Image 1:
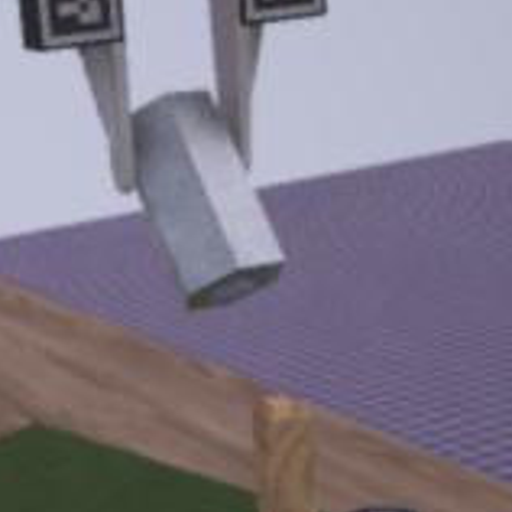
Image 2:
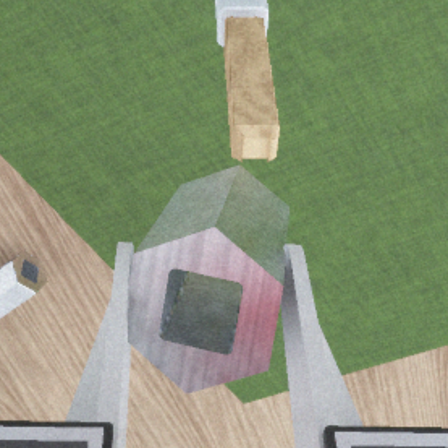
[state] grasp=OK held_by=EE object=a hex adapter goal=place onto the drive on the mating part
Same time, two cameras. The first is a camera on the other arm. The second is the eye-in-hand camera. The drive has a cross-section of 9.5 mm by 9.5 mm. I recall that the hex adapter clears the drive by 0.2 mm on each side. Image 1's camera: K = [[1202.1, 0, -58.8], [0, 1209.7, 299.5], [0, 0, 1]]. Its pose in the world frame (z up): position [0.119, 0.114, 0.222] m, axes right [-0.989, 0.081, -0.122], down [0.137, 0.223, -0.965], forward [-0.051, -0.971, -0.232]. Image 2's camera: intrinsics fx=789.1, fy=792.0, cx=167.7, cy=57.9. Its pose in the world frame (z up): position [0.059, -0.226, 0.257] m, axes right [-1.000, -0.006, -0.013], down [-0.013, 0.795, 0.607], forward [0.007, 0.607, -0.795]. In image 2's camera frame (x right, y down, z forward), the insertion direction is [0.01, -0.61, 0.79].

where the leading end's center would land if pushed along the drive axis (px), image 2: [223, 135]
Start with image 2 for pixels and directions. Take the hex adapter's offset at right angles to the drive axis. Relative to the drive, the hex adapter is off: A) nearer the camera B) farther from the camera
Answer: A
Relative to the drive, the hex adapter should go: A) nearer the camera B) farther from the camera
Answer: B
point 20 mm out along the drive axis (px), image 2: [263, 223]
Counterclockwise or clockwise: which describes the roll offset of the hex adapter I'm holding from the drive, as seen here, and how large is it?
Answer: Clockwise, 6°.
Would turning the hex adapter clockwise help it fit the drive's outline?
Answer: No.
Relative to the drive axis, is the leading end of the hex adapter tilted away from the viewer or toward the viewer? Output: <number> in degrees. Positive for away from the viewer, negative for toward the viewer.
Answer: 34
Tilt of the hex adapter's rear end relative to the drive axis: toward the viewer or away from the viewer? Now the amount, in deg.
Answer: 34° toward
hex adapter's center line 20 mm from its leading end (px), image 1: [197, 200]
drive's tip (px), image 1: [281, 401]
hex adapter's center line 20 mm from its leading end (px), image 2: [217, 262]
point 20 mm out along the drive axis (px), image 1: [275, 305]
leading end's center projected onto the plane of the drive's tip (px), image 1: [242, 400]
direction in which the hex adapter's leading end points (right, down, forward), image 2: [0.17, -0.07, 0.98]
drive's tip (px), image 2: [255, 148]
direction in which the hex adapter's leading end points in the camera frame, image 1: [0.31, 0.90, -0.32]
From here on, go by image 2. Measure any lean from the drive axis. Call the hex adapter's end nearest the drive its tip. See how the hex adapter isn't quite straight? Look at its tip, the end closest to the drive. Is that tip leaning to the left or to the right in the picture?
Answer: Right
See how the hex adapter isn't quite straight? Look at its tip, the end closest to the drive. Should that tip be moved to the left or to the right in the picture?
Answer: Left
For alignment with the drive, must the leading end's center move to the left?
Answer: no
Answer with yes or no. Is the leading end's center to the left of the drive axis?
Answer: yes
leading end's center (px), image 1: [234, 287]
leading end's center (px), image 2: [229, 226]
